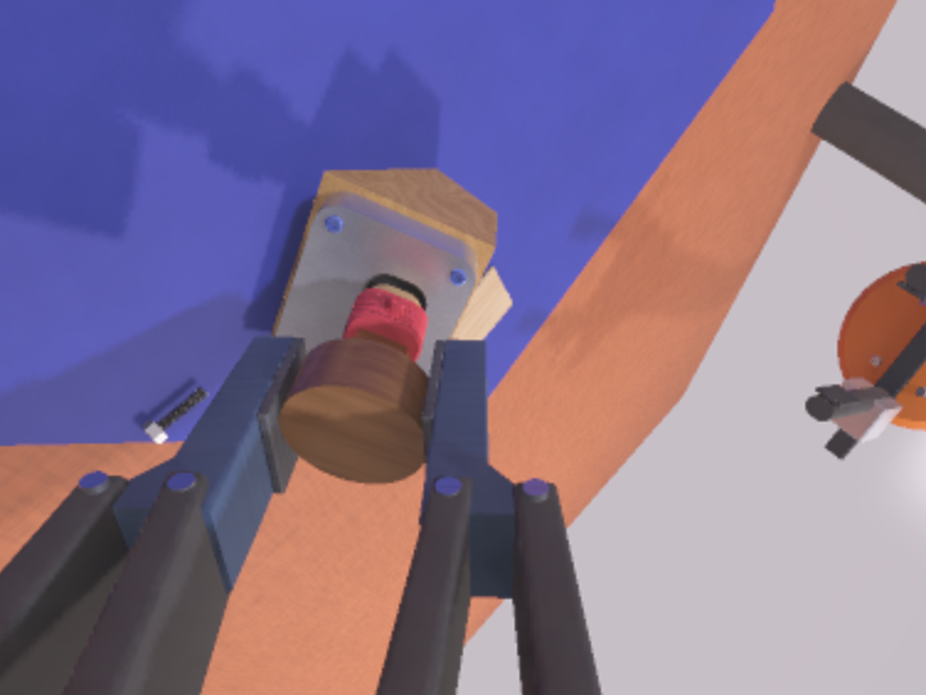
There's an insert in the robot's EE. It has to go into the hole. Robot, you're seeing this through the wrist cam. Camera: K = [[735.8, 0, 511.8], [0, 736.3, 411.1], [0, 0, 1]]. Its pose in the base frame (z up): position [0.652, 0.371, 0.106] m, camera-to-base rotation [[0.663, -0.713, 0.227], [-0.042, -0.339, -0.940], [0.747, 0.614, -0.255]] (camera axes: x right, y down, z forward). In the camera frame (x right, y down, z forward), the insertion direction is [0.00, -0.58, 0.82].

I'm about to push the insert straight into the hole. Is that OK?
Yes. It's lined up and straight, so push it straight in.

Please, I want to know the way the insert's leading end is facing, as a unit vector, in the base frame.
[0.60, -0.57, -0.56]

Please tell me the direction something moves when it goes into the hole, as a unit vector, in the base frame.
[0.60, -0.57, -0.56]

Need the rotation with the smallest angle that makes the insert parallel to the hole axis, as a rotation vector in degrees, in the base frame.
[0, 0, 0]

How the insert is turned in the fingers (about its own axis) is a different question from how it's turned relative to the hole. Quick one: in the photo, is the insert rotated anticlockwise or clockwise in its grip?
It's rotated clockwise in its grip.

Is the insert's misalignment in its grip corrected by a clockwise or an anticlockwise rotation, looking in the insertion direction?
Anticlockwise

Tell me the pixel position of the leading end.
(393, 305)

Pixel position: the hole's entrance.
(394, 299)

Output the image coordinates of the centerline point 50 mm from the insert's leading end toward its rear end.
(363, 405)

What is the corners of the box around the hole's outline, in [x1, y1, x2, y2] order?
[365, 276, 423, 321]

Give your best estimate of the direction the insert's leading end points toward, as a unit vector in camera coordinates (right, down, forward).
[0.00, -0.58, 0.82]

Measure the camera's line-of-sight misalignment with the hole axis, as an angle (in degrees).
28°

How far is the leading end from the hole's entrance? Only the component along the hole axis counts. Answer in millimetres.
3.4 mm

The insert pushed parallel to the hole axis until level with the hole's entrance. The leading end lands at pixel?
(395, 299)

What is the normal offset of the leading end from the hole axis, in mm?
0.2 mm
